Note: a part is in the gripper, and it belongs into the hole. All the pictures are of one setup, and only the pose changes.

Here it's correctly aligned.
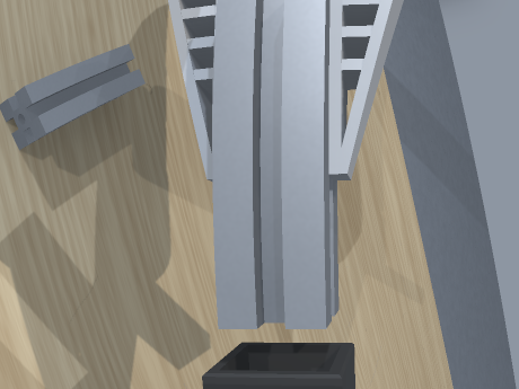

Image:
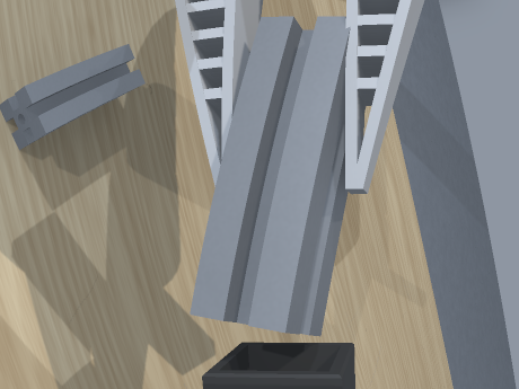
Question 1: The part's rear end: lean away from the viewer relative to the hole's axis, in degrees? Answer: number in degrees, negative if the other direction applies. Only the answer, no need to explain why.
10
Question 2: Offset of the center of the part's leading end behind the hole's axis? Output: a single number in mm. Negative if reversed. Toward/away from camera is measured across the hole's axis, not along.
1.0
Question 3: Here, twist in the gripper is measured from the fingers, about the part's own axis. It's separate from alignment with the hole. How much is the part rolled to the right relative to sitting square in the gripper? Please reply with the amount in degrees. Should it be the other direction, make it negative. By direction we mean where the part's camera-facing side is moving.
-7
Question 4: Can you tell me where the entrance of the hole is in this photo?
(284, 356)

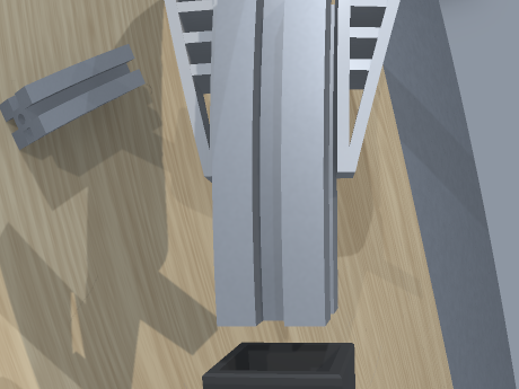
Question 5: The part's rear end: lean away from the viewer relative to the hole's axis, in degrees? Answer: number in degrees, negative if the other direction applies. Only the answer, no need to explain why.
0
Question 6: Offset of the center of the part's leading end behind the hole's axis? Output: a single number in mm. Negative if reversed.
-0.1
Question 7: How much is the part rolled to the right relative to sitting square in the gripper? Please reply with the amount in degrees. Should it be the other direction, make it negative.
-9
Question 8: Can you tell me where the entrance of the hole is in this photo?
(284, 356)
